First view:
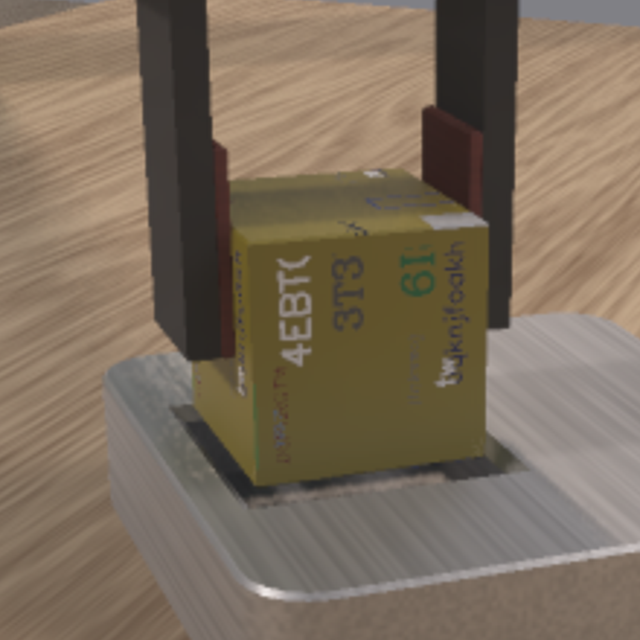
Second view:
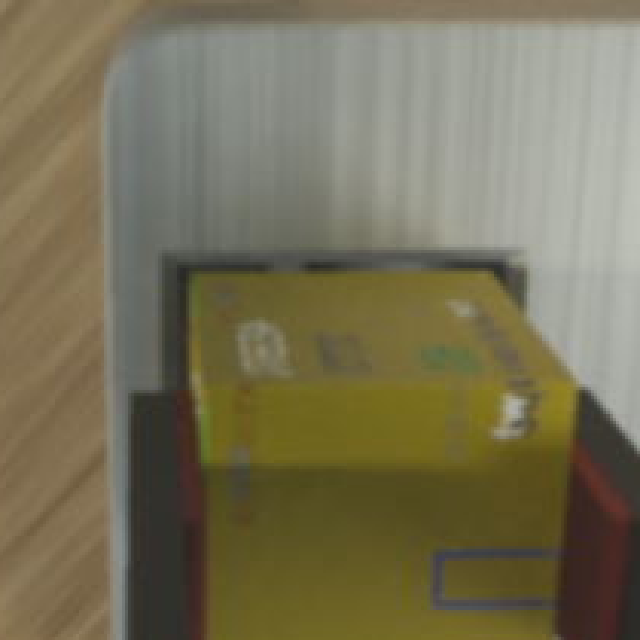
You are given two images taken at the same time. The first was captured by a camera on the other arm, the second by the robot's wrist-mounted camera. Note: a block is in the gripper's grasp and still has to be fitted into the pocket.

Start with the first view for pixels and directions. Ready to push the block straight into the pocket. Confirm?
Yes. It's lined up and straight, so slide it straight in.
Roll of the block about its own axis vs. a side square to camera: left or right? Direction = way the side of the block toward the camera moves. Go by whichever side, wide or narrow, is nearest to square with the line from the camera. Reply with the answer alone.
right
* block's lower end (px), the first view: x=335, y=432
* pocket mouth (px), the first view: x=343, y=437
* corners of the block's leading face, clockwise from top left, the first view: x=193, y=408, x=403, y=384, x=484, y=458, x=256, y=489
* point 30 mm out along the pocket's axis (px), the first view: x=340, y=231
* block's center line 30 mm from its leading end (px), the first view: x=331, y=226
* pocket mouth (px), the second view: x=339, y=421
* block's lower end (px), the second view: x=334, y=409
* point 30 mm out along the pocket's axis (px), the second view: x=384, y=551
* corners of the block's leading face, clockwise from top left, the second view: x=190, y=272, x=487, y=269, x=471, y=538, x=190, y=541
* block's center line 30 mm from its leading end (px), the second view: x=377, y=535
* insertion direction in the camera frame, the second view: [-0.01, -0.28, 0.96]
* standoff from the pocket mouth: 0.02 cm
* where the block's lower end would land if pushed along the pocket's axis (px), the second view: x=334, y=408
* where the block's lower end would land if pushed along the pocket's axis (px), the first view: x=335, y=434
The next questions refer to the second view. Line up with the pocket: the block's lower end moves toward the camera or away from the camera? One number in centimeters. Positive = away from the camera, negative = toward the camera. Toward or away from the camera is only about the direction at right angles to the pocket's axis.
0.18
